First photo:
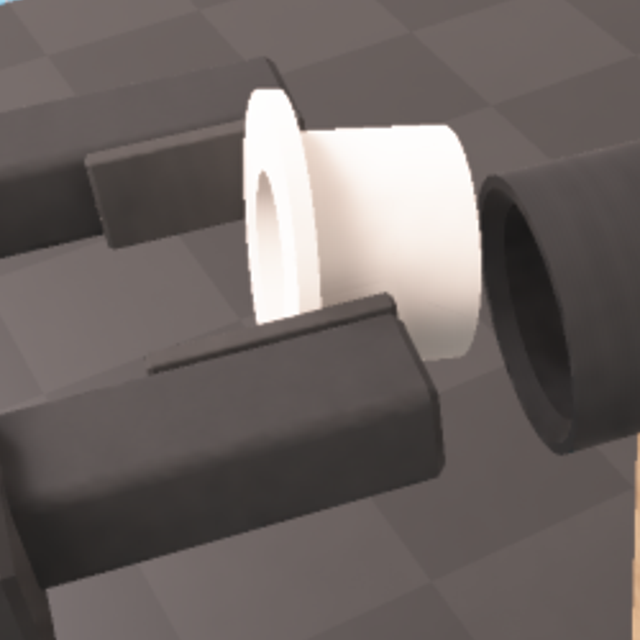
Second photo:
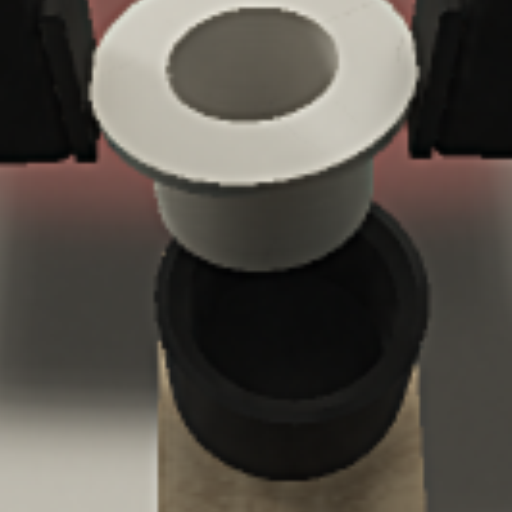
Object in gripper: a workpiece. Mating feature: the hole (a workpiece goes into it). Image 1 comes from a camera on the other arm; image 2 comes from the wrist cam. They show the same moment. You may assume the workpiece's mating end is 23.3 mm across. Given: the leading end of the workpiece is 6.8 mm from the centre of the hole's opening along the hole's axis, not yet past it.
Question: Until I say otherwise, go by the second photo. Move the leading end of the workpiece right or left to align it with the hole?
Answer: Right

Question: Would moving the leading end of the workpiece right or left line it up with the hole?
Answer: Right
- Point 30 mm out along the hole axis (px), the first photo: [246, 390]

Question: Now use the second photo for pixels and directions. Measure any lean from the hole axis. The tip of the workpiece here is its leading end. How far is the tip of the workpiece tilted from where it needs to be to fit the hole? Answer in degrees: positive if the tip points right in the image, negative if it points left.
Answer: +4°

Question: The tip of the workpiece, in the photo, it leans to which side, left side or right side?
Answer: right
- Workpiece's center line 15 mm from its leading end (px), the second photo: [254, 84]
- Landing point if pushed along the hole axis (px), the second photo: [264, 216]

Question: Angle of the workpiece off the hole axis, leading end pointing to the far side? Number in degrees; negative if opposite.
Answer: -9
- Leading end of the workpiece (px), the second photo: [265, 184]
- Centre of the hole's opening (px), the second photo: [292, 293]

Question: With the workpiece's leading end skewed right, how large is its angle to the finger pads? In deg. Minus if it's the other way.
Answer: +4
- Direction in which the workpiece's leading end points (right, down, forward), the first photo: [0.95, -0.11, 0.29]

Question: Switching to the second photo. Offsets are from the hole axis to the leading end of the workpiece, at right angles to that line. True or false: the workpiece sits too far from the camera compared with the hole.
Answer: True
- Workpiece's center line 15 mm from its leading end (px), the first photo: [301, 252]
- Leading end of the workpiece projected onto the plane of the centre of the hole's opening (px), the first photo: [511, 226]
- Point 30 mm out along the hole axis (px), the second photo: [301, 136]
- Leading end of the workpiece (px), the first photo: [448, 242]
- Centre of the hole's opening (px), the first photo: [524, 317]

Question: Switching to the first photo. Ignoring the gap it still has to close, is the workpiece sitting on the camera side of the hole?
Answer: Yes
